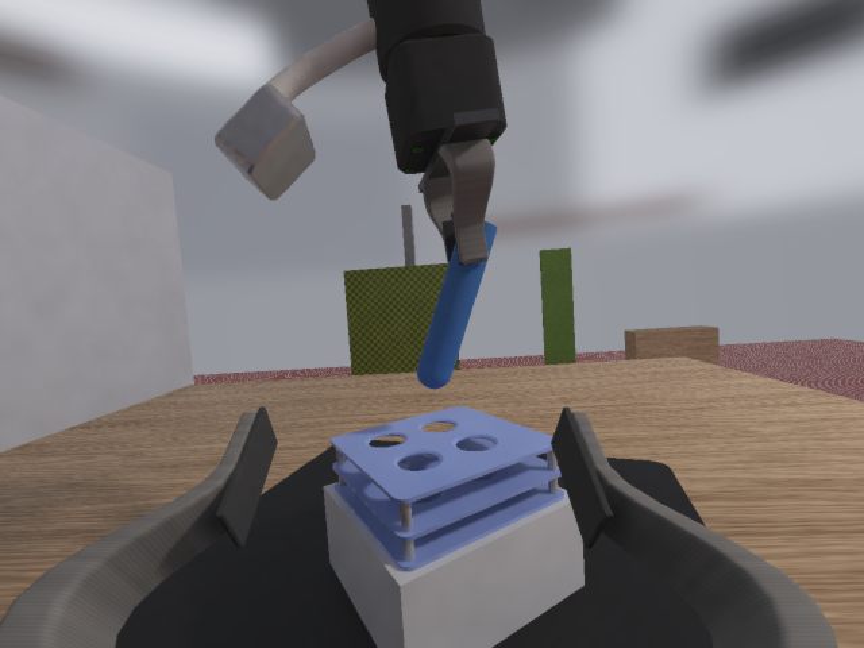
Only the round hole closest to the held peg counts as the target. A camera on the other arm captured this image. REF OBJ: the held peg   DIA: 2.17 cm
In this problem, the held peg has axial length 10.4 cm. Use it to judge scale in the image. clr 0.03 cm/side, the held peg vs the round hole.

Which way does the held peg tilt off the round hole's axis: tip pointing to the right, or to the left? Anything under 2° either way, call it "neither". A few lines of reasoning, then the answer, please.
Tip at (429, 387)
50 mm back along its center line: (453, 310)
If it were straight, that would be at (423, 306)
The difference has a component of 29.3 px to the right
At about 1.64 px/mm, that's 29.3 / 1.64 = 17.9 mm
Its top leans asin(17.9 / 50) = 21° that way, so its tip points to the left
So: Left
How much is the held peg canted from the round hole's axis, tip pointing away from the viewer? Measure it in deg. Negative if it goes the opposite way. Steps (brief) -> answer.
If it were straight, the held peg would be seen about 77° from end-on
It's seen about 78° from end-on
Its top leans 78 - 77 = 1° away from the viewer, so its tip points toward the viewer
So: -1
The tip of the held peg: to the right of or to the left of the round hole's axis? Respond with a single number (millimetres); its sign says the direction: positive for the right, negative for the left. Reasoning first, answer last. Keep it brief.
Tip at (429, 387), round hole at (438, 425)
Gap along the axis ≈ 26.6 mm
Pushed straight in, it lands at (432, 429)
Its miss has a component of 6.6 px to the left
Scale that way ≈ 1.58 px/mm
Offset = 6.6 / 1.58 = 4.2 mm
So: -4.2
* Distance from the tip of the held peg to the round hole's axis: 8.7 mm
